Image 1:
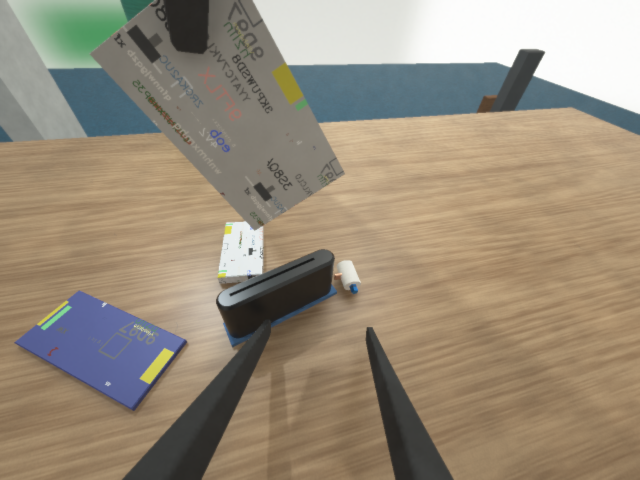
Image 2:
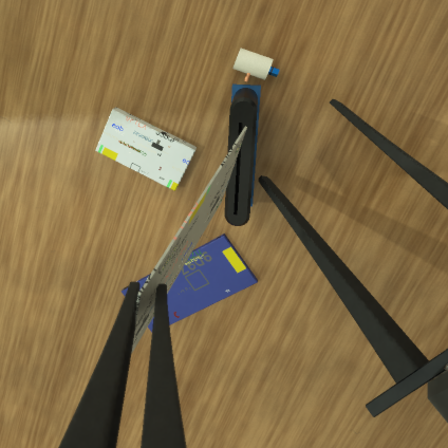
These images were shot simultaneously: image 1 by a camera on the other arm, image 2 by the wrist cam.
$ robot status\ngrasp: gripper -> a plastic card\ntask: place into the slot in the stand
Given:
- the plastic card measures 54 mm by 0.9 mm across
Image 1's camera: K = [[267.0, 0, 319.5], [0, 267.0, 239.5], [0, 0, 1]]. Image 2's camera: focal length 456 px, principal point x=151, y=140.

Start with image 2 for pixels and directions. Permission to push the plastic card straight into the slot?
Not yet. Swing the plastic card's tail end 15° right and 28° towards the camera, pivoting on its leading end. Twist it 16° counterclockwise, as seen from its tail end. Move the plastic card 3 mm right and 17 mm away from the camera. Then push it straight in.

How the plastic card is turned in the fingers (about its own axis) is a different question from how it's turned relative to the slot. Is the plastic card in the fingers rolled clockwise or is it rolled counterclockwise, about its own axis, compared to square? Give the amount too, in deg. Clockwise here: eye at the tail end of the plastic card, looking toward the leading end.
clockwise, 5°

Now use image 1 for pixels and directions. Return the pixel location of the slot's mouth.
x=274, y=275

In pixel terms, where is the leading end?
x=298, y=202

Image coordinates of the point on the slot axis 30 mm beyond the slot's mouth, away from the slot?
x=270, y=240

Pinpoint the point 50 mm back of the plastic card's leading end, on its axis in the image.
x=231, y=109

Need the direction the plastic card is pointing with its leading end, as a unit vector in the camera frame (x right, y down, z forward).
[0.48, 0.65, 0.59]

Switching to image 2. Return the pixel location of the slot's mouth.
x=238, y=170

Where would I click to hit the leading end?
x=232, y=167

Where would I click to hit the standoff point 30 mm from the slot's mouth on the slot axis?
x=234, y=189

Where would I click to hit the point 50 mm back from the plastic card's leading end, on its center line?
x=182, y=249

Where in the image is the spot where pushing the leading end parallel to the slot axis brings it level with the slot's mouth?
x=237, y=140

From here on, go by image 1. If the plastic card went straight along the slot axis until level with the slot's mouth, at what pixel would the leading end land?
x=299, y=263
